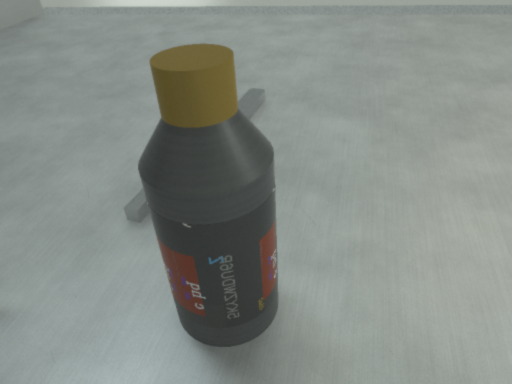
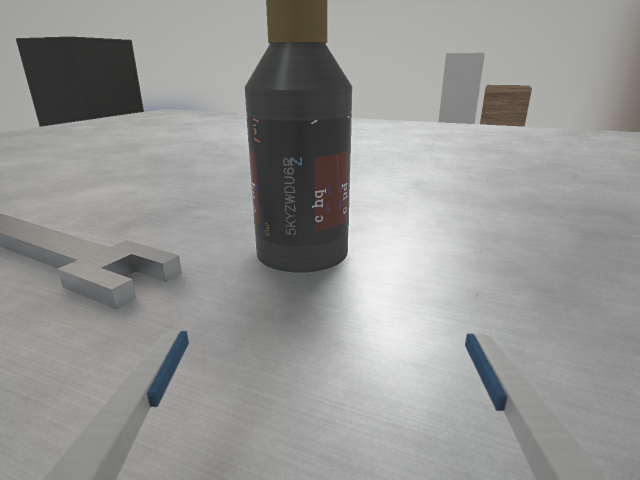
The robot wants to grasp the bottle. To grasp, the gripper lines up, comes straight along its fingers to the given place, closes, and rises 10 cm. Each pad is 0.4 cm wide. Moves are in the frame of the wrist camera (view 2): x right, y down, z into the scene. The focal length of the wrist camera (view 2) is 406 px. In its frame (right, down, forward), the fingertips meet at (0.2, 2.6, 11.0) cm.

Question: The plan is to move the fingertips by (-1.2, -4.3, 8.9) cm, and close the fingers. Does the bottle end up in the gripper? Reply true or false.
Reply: false

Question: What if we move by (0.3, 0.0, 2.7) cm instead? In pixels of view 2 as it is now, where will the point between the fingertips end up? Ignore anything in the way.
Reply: (333, 318)

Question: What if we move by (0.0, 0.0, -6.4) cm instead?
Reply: (334, 473)
